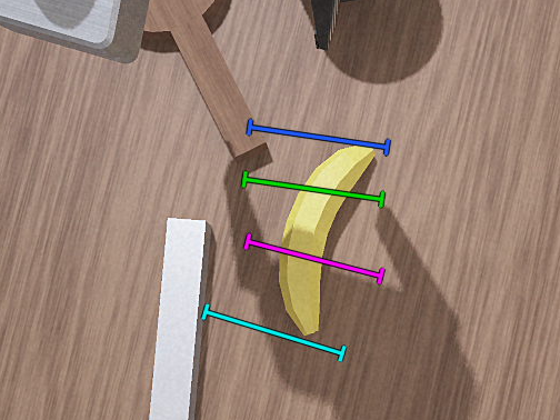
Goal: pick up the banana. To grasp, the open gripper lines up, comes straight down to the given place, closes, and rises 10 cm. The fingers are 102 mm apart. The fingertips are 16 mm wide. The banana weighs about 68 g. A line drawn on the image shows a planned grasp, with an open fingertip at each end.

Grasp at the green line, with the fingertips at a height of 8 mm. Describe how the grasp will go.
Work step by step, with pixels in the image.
Open fingertips: [244, 179] and [381, 199]
Way in: clear.
The fingers overlap it by 19 mm from their tips.
Width at the pads: 36 mm
Once gripped, the pads press on it head-on.
Weight: about 68 g
Center of mass: [315, 230], 32 mm horizontally from the middle of where it's gripped
The pads can hold that.
Answer: It's held firmly, and lifts cleanly.
